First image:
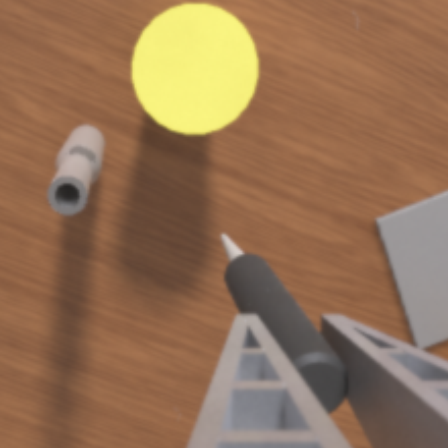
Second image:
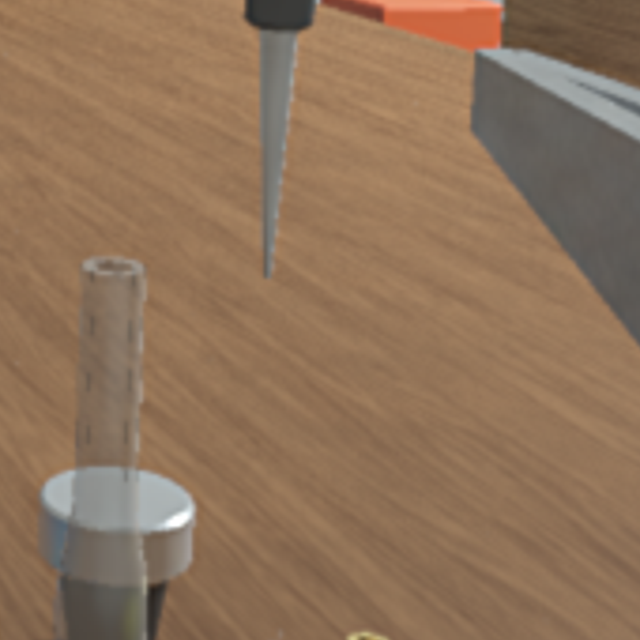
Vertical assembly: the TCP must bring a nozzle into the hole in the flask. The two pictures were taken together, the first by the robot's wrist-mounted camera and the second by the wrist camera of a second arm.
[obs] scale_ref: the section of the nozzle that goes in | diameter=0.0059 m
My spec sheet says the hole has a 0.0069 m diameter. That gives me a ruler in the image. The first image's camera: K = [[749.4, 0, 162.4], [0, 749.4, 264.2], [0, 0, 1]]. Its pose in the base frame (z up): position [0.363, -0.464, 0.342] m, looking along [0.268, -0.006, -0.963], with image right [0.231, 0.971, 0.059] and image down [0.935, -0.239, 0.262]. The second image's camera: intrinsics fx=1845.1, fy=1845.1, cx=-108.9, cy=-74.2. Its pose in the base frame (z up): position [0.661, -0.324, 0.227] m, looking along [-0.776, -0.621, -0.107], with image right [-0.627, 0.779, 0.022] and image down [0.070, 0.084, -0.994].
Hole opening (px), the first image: (67, 195)
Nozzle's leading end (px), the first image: (223, 236)
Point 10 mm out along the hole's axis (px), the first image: (65, 201)
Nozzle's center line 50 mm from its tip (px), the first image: (256, 290)
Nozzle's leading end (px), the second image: (267, 277)
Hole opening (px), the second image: (113, 266)
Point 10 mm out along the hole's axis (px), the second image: (115, 209)
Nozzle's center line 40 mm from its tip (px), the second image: (279, 15)
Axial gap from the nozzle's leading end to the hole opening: 10.4 mm
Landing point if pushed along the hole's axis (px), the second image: (264, 344)
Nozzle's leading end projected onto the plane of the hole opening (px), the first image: (218, 227)

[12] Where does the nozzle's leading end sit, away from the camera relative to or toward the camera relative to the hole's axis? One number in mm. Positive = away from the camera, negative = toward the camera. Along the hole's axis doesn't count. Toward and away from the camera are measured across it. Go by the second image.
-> -35.8

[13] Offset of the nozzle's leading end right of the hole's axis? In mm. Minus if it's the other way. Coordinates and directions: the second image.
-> +24.4

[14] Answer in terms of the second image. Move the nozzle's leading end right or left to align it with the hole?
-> Left

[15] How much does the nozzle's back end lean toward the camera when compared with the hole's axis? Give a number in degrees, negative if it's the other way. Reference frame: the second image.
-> 0

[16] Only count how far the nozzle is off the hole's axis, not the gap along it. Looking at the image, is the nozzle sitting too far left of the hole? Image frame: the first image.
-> No

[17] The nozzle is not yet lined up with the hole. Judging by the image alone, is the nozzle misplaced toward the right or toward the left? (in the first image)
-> Toward the right
